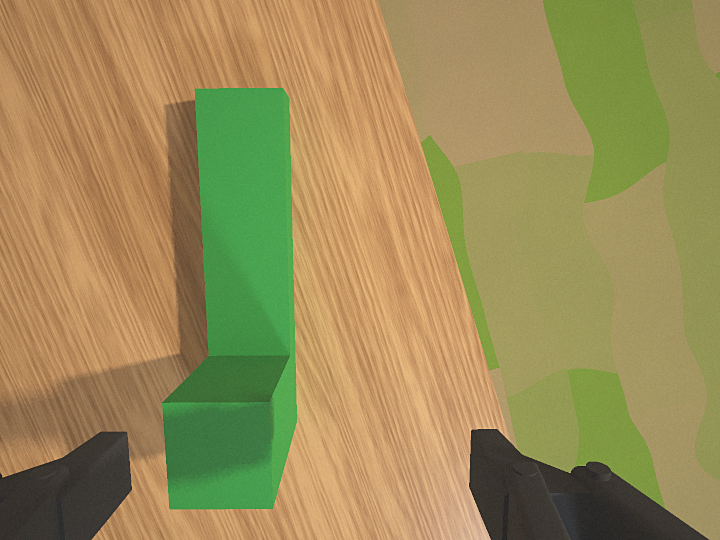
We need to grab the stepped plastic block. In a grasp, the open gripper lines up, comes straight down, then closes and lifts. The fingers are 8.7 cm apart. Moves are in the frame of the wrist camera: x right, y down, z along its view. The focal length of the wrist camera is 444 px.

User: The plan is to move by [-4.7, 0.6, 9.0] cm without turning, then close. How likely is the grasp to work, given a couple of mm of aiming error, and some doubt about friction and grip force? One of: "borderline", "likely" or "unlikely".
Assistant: likely
